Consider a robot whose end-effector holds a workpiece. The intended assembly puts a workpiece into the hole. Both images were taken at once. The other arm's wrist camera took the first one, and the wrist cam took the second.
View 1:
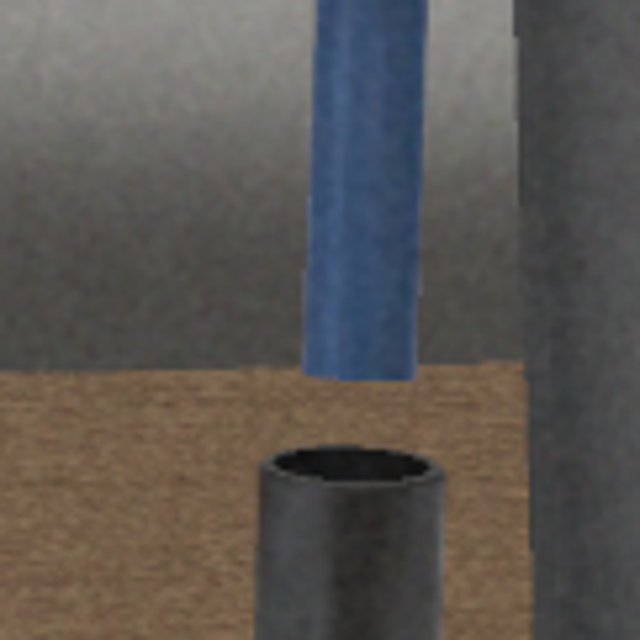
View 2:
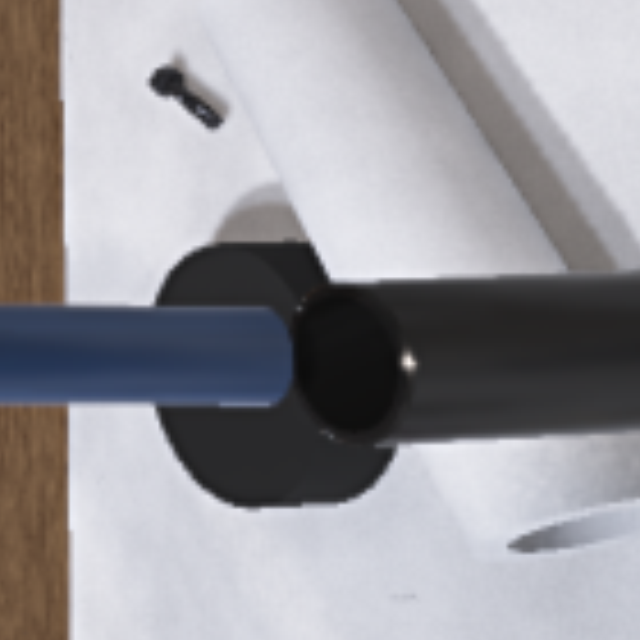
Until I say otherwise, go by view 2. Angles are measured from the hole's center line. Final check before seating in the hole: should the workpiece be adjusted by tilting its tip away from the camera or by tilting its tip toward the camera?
It should be adjusted by tilting its tip 4.9° away from the camera.
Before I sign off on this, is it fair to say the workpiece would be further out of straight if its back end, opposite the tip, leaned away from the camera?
Yes
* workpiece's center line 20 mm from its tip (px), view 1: [367, 140]
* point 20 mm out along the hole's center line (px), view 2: [149, 372]
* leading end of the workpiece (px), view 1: [359, 375]
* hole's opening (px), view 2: [342, 363]
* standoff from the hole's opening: 0.73 cm
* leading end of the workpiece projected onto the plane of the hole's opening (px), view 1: [356, 460]
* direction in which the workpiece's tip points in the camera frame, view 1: [-0.04, 1.00, -0.08]
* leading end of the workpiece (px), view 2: [262, 355]
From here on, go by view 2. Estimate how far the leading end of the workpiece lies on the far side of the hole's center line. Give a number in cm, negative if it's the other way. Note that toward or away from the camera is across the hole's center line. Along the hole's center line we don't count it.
0.13
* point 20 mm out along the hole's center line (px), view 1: [358, 230]
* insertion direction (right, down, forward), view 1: [-0.03, 1.00, 0.02]
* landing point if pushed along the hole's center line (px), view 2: [331, 352]
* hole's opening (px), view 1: [352, 464]
